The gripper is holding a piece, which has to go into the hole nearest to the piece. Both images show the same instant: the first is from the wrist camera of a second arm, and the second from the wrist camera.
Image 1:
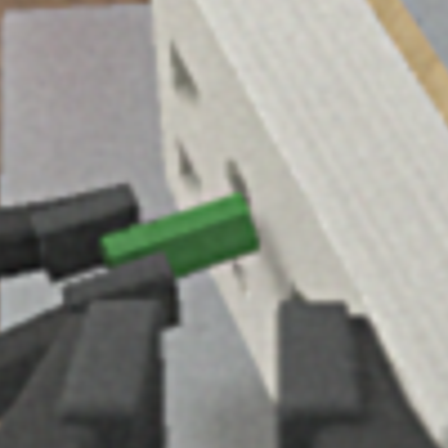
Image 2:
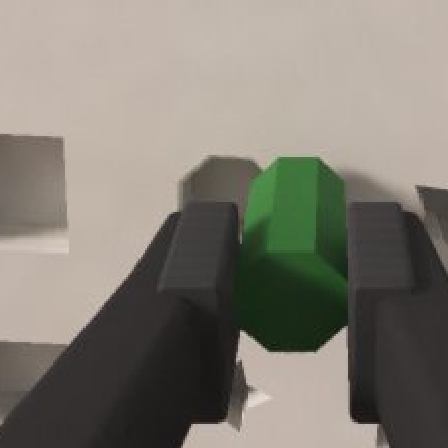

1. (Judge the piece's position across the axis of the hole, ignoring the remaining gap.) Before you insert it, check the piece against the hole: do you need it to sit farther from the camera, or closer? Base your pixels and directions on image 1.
Farther
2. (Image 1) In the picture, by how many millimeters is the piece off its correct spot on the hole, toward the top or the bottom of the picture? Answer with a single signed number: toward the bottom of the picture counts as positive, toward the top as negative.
+6.7 mm
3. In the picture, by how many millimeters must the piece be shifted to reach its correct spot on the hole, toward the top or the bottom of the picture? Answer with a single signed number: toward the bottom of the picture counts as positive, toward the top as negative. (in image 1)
-6.7 mm
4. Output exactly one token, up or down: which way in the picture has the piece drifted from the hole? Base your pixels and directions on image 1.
down
